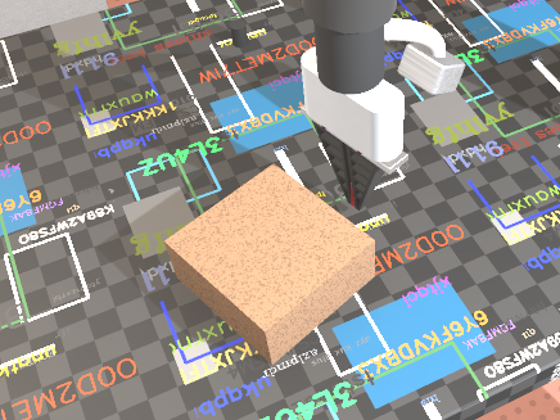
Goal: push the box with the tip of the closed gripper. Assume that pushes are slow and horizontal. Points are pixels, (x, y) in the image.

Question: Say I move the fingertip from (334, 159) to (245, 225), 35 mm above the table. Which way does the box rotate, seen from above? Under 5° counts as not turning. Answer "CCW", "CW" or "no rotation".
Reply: CCW
